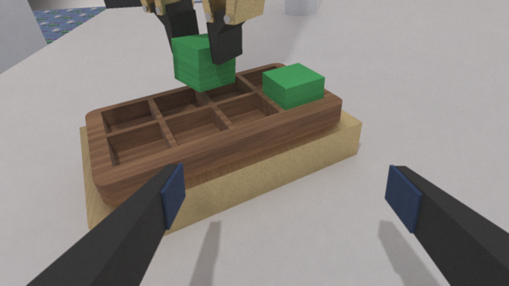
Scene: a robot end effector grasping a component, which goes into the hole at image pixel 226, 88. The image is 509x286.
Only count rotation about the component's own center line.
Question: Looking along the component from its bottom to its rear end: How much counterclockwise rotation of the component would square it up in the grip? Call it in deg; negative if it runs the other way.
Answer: -8
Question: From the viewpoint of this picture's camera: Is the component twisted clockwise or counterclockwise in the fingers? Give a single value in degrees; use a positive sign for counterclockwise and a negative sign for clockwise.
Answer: -8
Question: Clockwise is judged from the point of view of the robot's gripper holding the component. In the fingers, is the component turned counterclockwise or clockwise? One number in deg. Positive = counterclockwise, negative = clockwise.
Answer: -8
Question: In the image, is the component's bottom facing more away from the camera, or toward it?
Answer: Away
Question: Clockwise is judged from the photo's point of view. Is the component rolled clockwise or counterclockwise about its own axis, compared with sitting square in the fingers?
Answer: Clockwise
